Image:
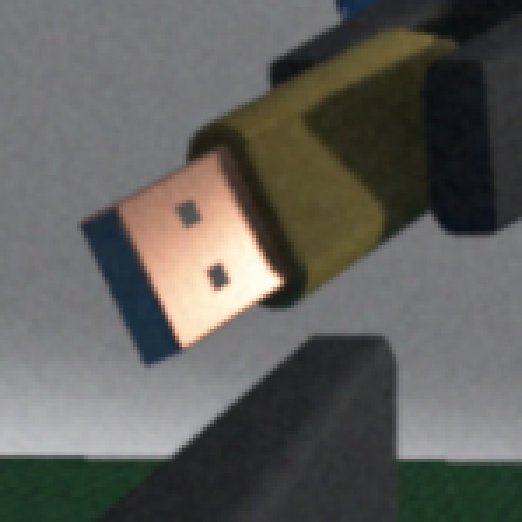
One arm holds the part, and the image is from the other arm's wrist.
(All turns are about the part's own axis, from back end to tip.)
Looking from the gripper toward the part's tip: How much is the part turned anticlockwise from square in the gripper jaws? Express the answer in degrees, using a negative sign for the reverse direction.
-22.8
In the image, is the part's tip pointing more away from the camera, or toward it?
Toward
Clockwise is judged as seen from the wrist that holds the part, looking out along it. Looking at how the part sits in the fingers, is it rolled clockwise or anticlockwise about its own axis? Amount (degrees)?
Clockwise, 22.8 deg
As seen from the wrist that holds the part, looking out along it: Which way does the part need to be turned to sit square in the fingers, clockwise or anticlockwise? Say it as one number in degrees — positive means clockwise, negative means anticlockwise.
-22.8
